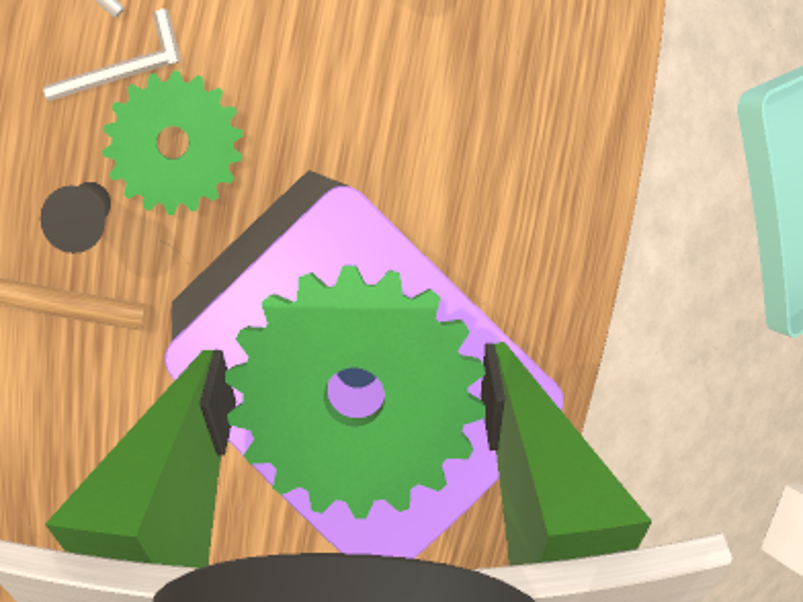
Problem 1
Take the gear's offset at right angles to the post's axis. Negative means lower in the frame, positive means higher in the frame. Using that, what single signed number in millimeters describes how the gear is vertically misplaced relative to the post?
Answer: -5 mm
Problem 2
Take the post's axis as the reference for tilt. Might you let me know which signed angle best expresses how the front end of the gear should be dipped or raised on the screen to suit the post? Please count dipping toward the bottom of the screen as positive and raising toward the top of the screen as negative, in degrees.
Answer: +7.8°
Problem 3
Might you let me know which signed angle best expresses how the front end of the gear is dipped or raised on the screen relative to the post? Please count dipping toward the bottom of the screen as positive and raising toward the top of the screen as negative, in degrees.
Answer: -7.8°
